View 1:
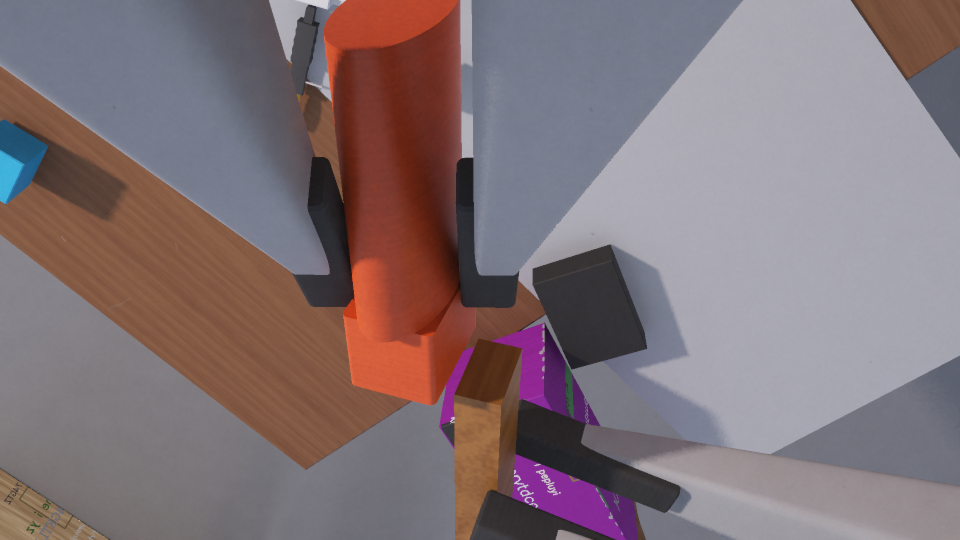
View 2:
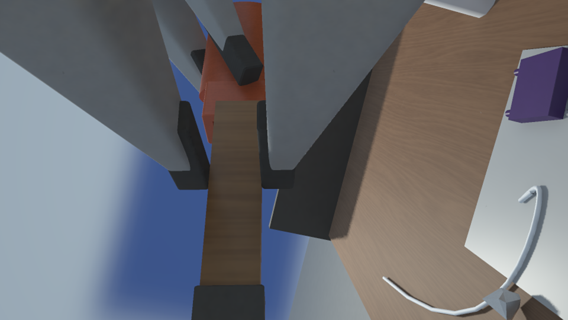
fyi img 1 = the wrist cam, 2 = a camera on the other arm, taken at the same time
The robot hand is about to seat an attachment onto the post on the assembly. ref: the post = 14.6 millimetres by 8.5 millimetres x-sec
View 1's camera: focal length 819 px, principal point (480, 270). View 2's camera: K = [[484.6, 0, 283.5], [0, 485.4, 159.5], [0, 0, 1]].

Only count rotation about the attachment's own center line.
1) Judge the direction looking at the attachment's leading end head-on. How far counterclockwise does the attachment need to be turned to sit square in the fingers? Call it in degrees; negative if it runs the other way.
-19
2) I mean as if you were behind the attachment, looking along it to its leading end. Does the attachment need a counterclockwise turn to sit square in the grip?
Yes
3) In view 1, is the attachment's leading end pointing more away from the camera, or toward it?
Away
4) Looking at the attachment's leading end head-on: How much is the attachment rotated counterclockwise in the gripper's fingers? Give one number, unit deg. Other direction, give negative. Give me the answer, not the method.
19
